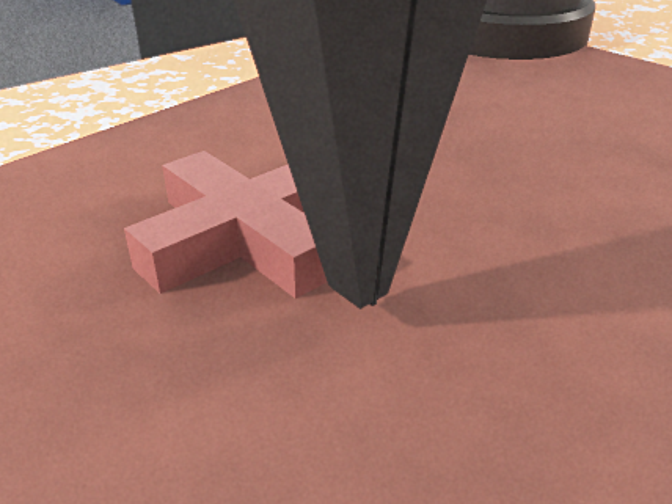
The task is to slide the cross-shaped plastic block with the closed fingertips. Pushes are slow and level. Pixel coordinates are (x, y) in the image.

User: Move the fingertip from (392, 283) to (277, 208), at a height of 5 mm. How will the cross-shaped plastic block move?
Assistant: It slides, and turns counterclockwise by about 15° (seen from above).
